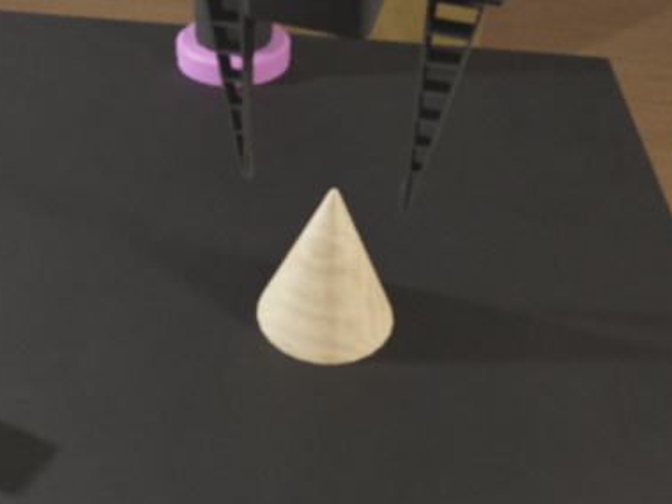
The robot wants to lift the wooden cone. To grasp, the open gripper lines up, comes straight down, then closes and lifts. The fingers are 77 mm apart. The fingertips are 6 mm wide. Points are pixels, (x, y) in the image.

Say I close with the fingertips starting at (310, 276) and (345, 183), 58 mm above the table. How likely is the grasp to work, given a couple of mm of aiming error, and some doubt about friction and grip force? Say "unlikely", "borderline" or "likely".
likely
